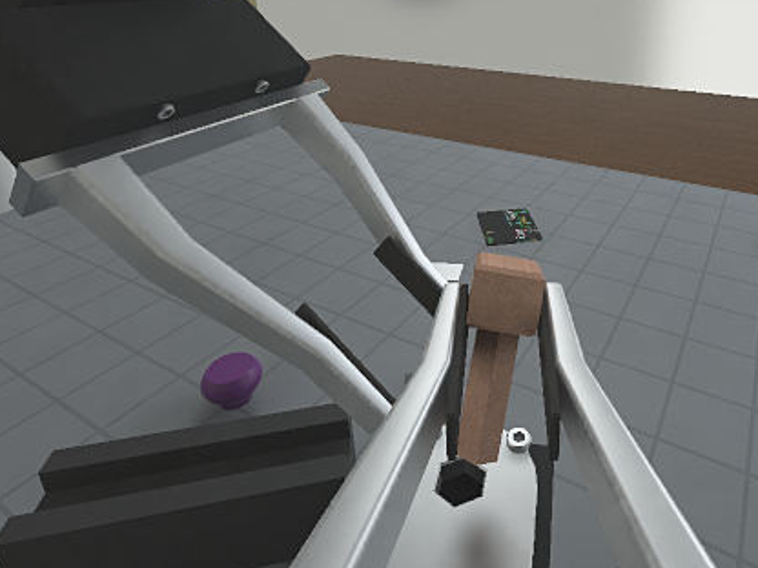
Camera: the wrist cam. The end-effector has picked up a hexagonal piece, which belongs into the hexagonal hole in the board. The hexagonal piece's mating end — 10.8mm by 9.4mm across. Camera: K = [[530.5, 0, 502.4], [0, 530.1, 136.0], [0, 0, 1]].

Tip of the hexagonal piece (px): (476, 451)
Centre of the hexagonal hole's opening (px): (460, 479)
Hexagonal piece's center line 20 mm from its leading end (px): (492, 362)
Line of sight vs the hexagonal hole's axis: 39°
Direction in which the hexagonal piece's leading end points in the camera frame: [-0.17, 0.98, -0.02]
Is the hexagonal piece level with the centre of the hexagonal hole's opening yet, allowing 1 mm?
No
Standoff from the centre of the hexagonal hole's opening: 11.3 mm
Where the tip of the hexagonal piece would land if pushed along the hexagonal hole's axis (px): (477, 488)
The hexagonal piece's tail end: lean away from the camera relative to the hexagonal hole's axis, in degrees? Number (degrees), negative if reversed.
19
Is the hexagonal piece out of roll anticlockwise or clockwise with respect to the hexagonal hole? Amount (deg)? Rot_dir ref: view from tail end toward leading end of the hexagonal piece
Anticlockwise, 7°
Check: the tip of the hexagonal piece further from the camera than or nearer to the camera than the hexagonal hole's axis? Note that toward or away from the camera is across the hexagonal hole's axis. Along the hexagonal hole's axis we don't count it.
Nearer
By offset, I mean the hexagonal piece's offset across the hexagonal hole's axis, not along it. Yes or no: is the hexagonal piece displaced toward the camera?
Yes
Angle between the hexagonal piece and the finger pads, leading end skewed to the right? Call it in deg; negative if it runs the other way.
-10
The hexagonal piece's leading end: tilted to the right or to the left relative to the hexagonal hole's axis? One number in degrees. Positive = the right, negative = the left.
-12
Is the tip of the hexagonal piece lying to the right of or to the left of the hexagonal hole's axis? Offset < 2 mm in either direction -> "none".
Right
